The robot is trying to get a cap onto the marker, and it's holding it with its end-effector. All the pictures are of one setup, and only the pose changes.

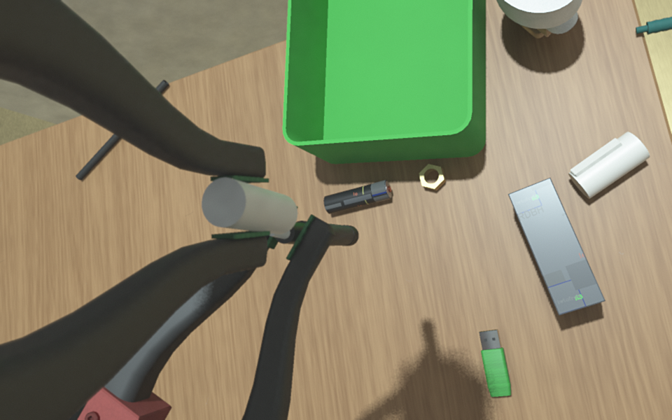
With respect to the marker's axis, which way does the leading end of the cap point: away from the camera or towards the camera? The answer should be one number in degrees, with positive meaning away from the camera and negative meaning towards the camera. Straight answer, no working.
-1
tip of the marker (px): [271, 232]

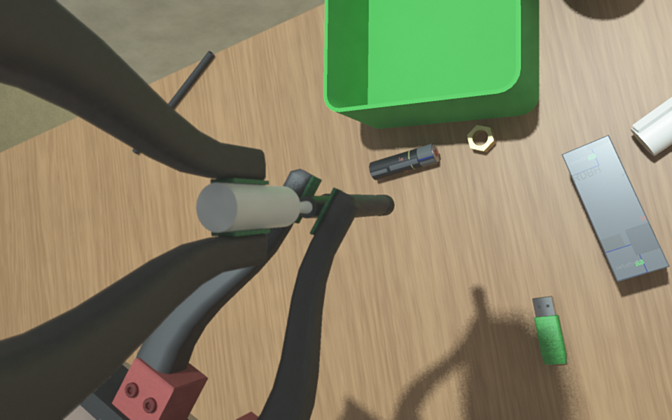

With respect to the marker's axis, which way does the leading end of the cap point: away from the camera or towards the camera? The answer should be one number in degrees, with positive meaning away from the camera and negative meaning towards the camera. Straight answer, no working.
0
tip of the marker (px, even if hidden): [291, 207]

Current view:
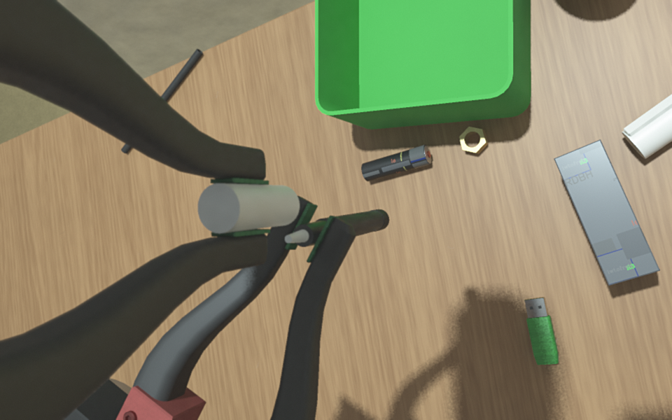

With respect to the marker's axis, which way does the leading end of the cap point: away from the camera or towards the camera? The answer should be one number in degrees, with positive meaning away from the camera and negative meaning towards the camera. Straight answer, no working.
+1
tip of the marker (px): [288, 239]

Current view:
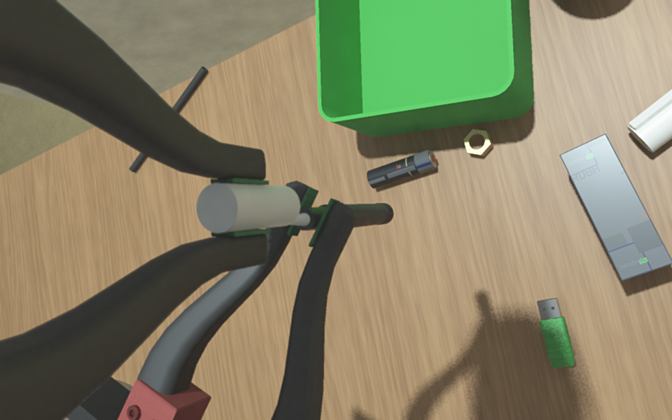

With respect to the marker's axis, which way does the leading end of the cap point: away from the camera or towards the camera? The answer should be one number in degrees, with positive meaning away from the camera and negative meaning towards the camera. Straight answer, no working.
0
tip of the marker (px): [288, 220]
